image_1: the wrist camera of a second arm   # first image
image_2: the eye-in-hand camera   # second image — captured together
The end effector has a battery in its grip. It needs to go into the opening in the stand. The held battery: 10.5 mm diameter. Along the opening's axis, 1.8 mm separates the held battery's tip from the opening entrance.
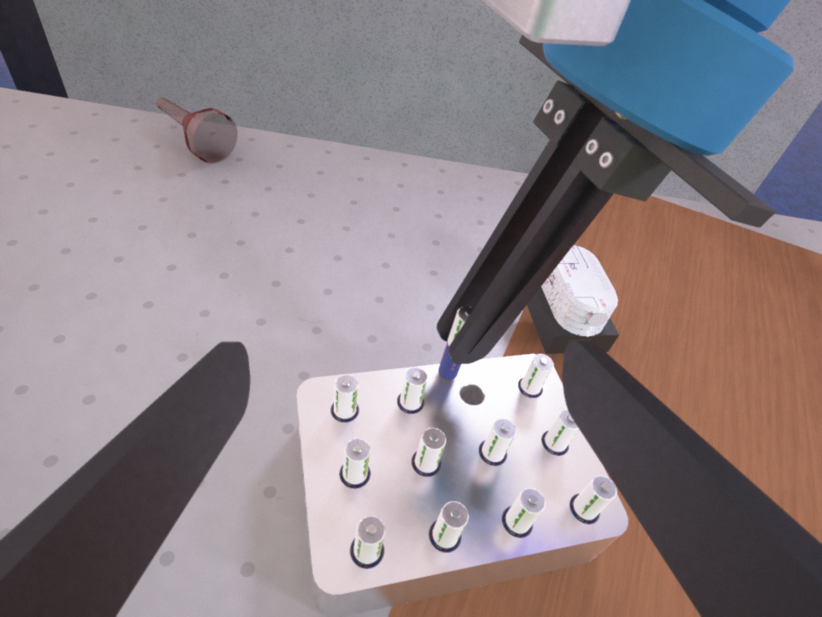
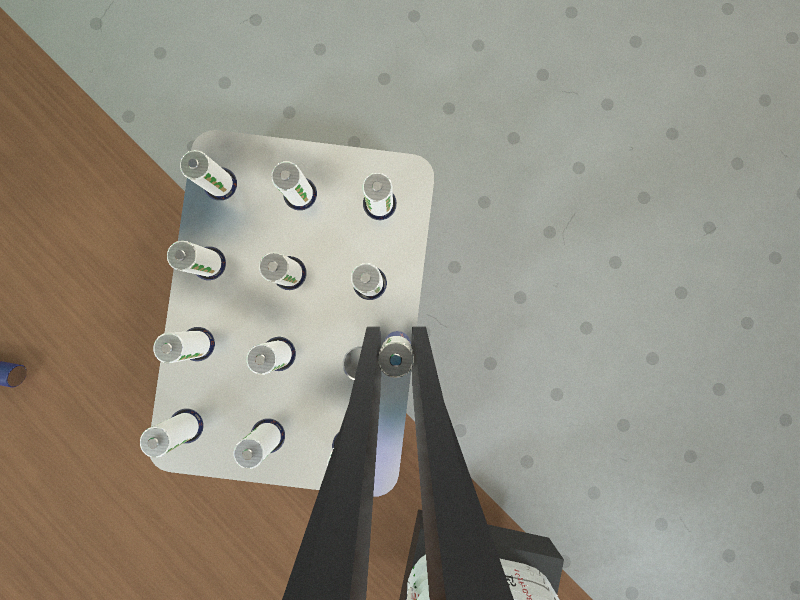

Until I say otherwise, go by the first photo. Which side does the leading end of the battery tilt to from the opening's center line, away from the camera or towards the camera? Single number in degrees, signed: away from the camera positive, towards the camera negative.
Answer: -0.7

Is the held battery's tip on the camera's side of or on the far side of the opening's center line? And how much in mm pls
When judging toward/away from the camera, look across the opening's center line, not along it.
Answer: 6.8 mm to the far side

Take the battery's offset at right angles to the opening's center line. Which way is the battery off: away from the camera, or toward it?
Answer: away

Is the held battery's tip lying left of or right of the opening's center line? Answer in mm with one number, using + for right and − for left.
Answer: -15.2

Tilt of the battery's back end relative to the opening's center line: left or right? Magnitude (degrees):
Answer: 1.9° right
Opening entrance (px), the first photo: [472, 394]
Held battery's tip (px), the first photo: [447, 372]
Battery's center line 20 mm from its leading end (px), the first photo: [456, 347]
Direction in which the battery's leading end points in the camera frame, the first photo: [-0.16, 0.68, 0.72]
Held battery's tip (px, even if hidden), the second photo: [397, 344]
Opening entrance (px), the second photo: [359, 363]
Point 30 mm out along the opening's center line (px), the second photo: [351, 374]
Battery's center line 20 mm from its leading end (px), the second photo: [396, 350]
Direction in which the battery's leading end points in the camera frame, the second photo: [0.00, 0.01, 1.00]
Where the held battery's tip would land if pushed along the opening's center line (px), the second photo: [397, 344]
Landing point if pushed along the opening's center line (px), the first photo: [447, 374]

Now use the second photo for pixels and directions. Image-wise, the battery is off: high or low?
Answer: High

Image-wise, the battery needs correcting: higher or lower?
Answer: Lower
